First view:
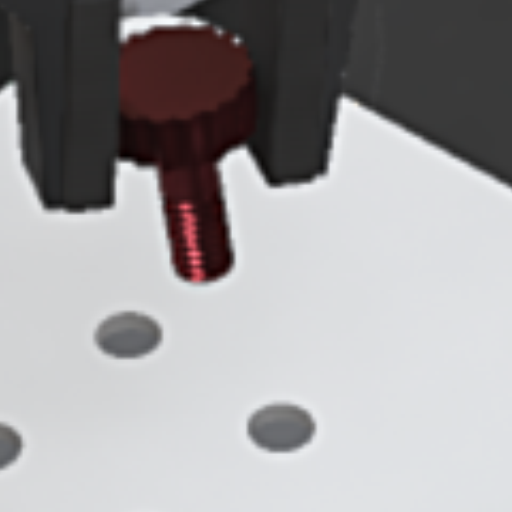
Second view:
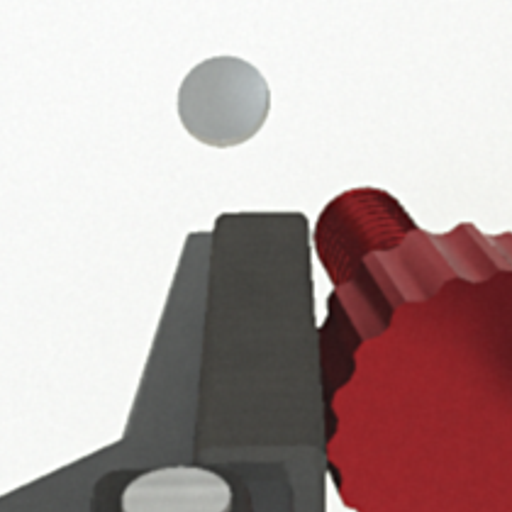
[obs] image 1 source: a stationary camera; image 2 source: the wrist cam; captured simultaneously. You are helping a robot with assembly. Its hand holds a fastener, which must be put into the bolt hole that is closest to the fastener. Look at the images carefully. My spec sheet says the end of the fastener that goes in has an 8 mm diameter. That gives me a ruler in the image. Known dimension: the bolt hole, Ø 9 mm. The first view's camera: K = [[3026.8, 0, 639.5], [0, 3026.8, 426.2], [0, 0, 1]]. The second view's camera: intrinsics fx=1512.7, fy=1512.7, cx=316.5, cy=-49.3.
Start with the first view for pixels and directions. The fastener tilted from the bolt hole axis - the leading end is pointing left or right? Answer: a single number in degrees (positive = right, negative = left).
5

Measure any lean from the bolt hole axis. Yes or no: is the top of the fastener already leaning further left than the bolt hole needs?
yes

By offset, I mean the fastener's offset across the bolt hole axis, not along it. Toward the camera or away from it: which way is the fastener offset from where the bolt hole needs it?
Away

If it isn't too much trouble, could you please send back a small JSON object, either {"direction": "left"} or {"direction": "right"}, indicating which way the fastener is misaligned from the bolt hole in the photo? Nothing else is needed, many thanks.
{"direction": "left"}

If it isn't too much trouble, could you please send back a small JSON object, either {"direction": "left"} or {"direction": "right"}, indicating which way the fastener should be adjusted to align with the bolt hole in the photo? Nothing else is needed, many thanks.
{"direction": "right"}

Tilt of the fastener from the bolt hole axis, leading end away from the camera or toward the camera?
Toward

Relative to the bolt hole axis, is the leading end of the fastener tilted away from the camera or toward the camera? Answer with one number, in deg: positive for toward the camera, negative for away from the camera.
3
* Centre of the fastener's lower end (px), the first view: [204, 265]
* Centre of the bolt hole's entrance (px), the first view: [281, 427]
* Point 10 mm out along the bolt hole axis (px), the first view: [280, 374]
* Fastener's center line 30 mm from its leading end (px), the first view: [171, 72]
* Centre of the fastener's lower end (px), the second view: [359, 232]
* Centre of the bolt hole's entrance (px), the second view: [223, 101]
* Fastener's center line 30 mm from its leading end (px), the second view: [485, 421]
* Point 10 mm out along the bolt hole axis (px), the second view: [233, 126]
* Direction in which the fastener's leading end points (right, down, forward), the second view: [-0.22, -0.19, 0.96]
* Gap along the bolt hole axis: 27.8 mm
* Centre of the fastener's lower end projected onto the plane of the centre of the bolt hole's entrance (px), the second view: [310, 143]
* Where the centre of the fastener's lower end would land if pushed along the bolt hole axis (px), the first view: [210, 419]
